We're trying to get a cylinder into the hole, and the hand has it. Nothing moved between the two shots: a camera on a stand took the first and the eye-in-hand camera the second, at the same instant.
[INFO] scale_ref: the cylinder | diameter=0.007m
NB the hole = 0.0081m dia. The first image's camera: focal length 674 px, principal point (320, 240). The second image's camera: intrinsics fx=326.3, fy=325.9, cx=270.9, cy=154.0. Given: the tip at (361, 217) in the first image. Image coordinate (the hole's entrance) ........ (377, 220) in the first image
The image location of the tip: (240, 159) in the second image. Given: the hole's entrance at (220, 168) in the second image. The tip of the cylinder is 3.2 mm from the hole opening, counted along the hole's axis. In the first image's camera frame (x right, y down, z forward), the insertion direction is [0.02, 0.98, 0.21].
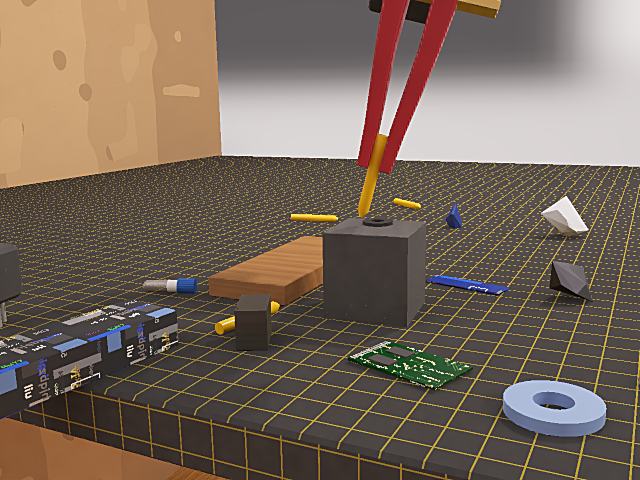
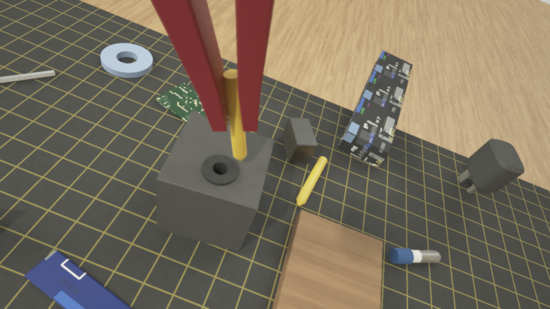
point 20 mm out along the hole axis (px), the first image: (377, 188)
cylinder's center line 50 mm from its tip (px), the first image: (381, 138)
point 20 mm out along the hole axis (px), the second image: (226, 143)
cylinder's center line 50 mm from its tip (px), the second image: (232, 77)
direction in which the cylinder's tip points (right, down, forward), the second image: [0.00, 0.69, 0.72]
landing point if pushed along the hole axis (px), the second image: (239, 163)
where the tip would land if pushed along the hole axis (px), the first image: (361, 222)
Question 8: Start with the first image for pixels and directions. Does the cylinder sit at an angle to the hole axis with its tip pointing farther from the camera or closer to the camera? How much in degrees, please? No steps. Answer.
farther, 5°
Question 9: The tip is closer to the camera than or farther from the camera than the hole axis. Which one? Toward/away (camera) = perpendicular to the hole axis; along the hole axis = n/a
closer
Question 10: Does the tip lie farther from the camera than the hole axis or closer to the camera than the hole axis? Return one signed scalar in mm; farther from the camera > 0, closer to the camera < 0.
-4.4
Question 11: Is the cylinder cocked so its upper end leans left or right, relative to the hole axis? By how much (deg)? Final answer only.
right, 14°
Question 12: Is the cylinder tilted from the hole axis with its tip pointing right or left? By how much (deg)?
left, 14°
